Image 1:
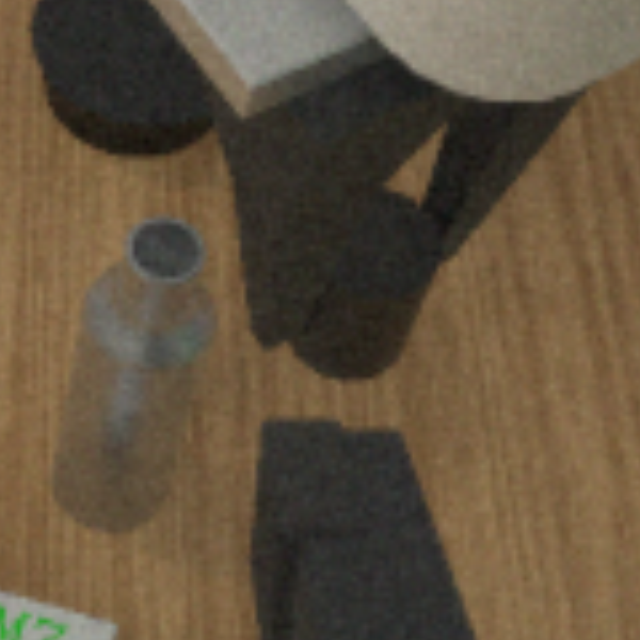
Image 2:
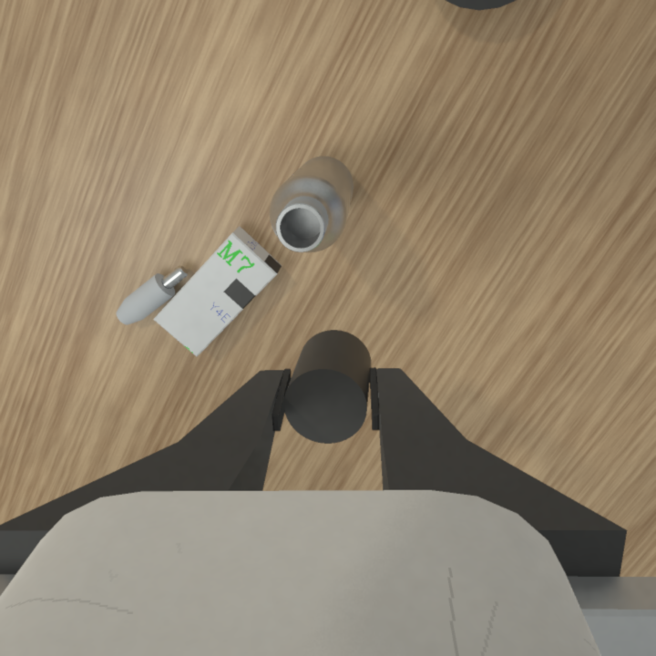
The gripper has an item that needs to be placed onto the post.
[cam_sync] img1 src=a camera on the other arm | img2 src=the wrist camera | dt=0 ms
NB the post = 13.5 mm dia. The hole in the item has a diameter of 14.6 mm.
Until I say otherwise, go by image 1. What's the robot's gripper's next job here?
Shift the item 31 mm left and 15 mm farther from the camera. Then slide it straight on.
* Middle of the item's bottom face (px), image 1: [346, 327]
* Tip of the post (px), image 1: [166, 249]
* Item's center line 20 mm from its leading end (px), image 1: [370, 258]
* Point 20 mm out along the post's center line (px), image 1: [182, 179]
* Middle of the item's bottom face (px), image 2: [335, 363]
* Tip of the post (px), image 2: [300, 228]
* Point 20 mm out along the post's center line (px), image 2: [290, 244]
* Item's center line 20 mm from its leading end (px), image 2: [327, 397]
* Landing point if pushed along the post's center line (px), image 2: [338, 341]
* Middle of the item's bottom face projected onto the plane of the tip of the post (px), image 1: [325, 378]
